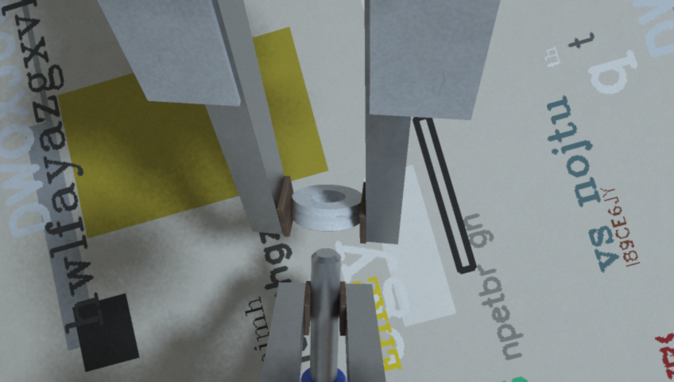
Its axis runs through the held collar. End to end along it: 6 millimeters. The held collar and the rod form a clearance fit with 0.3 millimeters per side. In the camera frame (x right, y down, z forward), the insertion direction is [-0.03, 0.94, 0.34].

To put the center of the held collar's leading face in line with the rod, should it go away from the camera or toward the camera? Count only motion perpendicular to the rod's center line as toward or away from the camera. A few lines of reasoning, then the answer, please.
Leading end at (327,217), rod at (326,252)
Gap along the axis ≈ 16.3 mm
Pushed straight on, it lands at (326,267)
Its miss has a component of 15.2 px toward the camera
Scale that way ≈ 1.53 px/mm
Offset = 15.2 / 1.53 = 9.9 mm
=> away
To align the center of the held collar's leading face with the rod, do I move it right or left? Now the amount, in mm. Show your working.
Leading end at (327,217), rod at (326,252)
Gap along the axis ≈ 16.3 mm
Pushed straight on, it lands at (326,267)
Its miss has a component of 0.5 px right
Scale that way ≈ 3.25 px/mm
Offset = 0.5 / 3.25 = 0.2 mm
=> left, 0.2 mm
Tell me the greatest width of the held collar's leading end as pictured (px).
70 px
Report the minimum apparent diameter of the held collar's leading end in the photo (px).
27 px
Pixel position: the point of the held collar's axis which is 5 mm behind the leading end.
(327,201)
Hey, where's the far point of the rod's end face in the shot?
(326,248)
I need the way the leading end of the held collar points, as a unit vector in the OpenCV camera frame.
[-0.02, 0.94, 0.34]
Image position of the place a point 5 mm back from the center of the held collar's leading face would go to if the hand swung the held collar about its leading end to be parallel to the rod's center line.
(327,201)
